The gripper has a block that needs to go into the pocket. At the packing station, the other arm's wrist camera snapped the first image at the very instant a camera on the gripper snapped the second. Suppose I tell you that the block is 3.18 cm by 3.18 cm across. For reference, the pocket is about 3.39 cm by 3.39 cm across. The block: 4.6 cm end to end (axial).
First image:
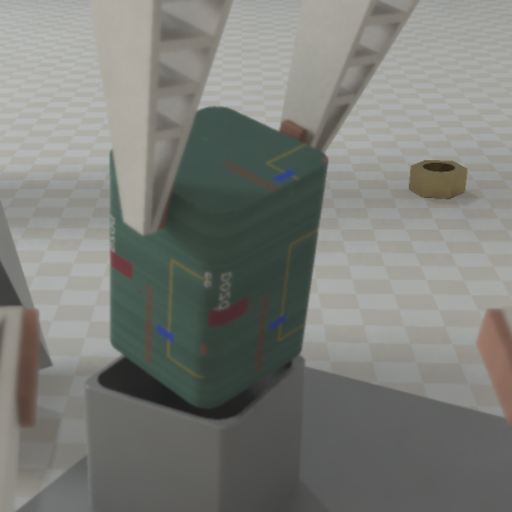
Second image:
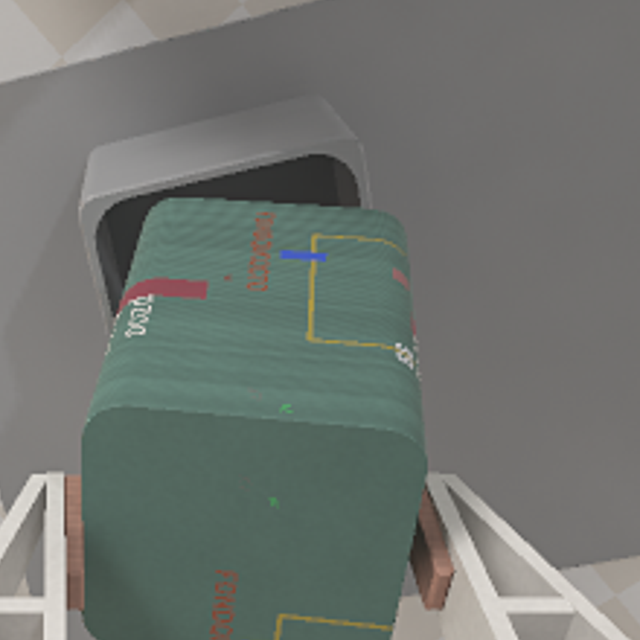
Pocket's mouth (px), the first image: [195, 370]
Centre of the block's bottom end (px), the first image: [205, 343]
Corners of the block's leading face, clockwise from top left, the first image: [101, 339], [205, 282], [310, 348], [205, 415]
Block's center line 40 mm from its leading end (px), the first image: [216, 182]
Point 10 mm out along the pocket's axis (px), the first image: [195, 328]
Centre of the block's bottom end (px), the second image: [264, 319]
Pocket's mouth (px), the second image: [241, 302]
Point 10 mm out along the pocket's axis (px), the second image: [246, 328]
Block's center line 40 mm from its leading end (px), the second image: [244, 513]
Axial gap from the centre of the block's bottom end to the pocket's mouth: 0.006 m
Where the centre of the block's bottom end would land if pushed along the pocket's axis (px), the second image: [260, 305]
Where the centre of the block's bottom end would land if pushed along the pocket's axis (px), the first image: [205, 366]

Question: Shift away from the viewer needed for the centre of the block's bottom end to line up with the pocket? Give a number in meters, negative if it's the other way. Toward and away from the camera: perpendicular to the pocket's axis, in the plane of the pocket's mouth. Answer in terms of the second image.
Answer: -0.001

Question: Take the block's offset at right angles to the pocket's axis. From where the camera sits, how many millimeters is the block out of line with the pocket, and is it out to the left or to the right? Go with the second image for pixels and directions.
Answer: 2 mm, to the right

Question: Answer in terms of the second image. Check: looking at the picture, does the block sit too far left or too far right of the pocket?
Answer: Too far right

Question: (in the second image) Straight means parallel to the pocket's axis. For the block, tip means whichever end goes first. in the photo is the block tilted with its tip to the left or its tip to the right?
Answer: right

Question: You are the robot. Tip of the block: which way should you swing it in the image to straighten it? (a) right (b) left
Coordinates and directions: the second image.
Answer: b

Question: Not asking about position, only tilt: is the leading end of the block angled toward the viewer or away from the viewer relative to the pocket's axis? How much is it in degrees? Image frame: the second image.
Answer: Toward, 8°

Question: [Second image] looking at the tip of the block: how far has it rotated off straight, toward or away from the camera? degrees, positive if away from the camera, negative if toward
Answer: -8°

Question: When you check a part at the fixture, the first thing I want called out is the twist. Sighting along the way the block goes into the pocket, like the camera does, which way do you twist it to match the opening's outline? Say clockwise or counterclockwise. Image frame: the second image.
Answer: counterclockwise

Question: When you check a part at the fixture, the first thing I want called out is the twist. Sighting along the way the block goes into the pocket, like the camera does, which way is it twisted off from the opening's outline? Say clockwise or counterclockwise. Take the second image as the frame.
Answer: clockwise
